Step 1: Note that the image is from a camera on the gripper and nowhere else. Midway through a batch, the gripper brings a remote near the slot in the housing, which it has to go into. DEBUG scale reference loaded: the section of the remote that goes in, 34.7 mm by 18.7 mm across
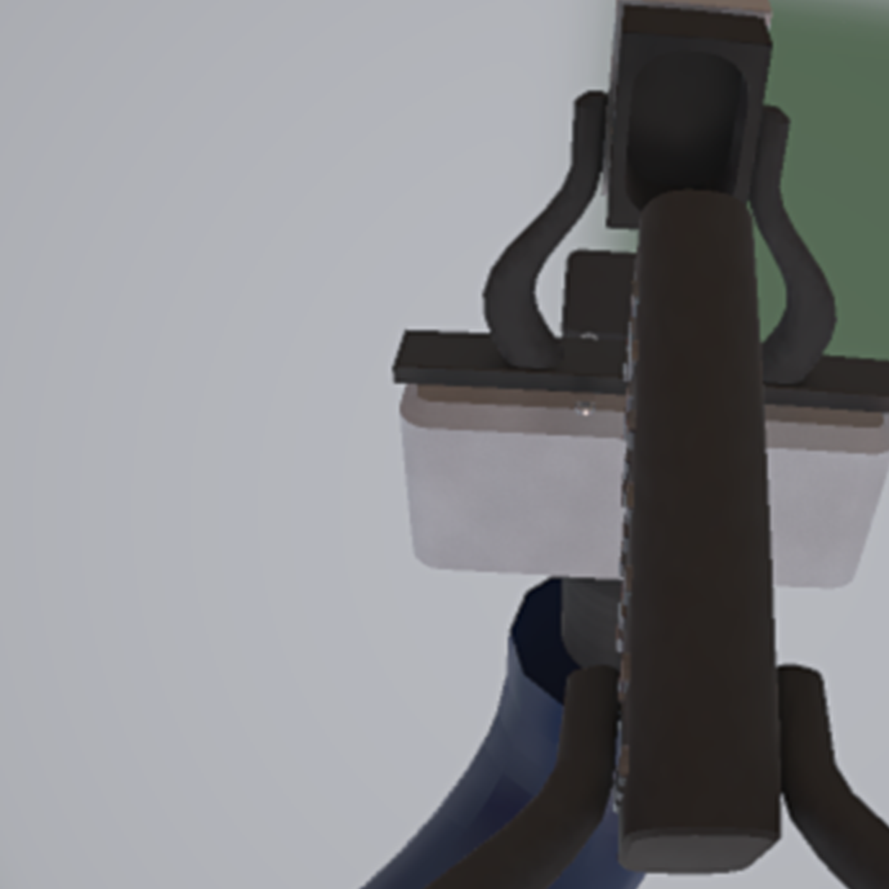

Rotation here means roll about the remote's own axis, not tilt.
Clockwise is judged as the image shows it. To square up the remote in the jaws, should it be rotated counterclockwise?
yes
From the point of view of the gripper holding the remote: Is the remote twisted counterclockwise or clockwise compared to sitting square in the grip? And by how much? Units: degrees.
clockwise, 7 degrees
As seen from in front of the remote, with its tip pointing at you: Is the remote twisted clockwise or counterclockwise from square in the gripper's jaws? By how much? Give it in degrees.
counterclockwise, 7 degrees
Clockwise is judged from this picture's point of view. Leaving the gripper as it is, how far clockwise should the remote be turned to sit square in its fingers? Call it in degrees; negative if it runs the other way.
-7
